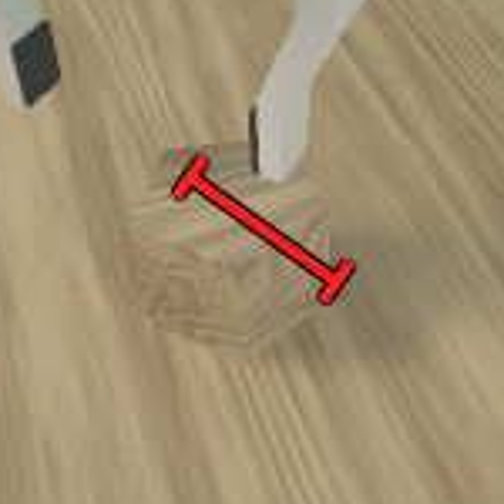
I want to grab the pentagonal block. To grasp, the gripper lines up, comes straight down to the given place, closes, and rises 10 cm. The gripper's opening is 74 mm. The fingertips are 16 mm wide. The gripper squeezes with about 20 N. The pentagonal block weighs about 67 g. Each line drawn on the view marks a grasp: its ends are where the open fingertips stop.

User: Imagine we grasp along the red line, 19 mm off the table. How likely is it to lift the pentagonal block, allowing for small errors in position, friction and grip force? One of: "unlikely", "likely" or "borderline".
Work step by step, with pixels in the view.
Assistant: Open fingertips: (190, 177) and (336, 281)
Way in: clear.
The fingers overlap it by 25 mm from their tips.
Width at the pads: 53 mm
Once gripped, the pads press on it about 20° from head-on.
Weight: about 67 g
Center of mass: (231, 244), 15 mm horizontally from the middle of where it's gripped
The pads can hold that.
Answer: likely
